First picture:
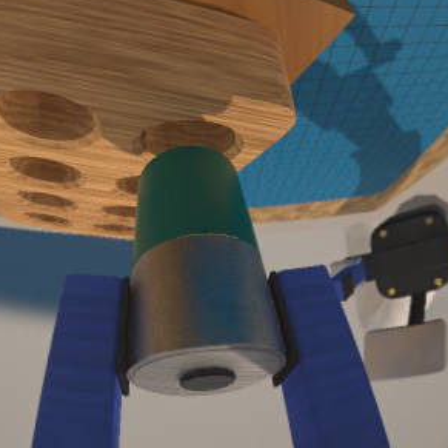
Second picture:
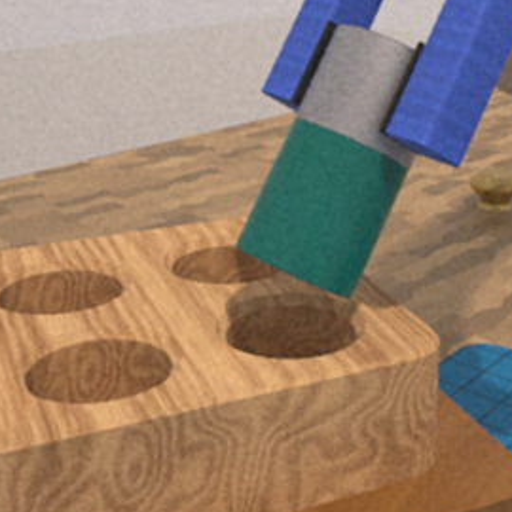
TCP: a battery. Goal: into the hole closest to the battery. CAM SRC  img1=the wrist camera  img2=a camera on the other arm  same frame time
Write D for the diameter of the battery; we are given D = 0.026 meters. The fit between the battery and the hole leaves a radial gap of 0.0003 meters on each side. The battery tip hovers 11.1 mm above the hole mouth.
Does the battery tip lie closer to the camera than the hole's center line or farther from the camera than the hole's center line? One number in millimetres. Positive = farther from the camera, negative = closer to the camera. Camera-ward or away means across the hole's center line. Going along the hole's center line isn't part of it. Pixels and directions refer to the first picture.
0.0
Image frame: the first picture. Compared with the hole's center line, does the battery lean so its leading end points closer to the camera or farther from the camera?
Farther
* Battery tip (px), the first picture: (188, 186)
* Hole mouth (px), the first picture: (187, 148)
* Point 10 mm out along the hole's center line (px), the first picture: (187, 182)
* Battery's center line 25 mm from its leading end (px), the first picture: (196, 263)
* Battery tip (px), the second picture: (292, 273)
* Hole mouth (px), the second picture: (291, 323)
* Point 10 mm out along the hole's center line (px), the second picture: (291, 277)
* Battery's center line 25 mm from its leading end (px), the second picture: (344, 160)
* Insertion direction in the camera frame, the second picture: [-0.03, 0.98, 0.21]
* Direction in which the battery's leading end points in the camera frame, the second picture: [-0.41, 0.90, -0.15]
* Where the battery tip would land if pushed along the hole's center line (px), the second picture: (292, 324)
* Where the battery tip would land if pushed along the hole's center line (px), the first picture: (188, 148)
